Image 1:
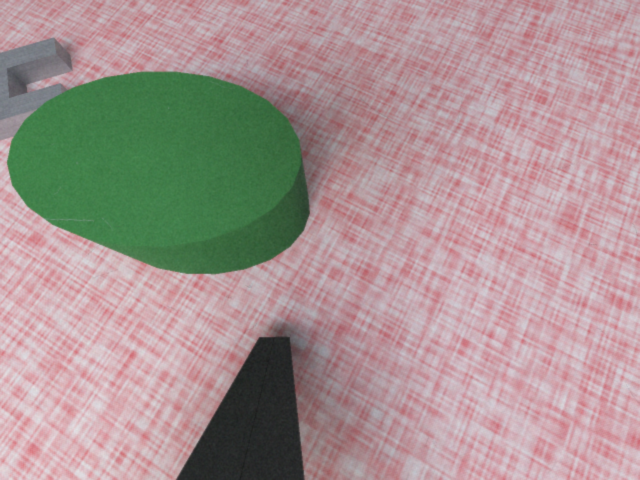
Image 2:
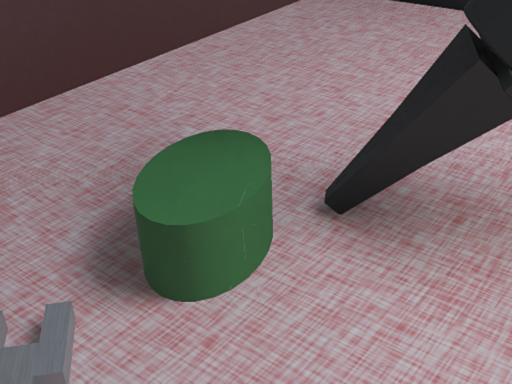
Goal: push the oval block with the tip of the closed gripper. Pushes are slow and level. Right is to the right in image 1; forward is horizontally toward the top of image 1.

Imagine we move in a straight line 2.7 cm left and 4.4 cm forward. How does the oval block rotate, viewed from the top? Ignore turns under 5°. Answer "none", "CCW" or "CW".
none
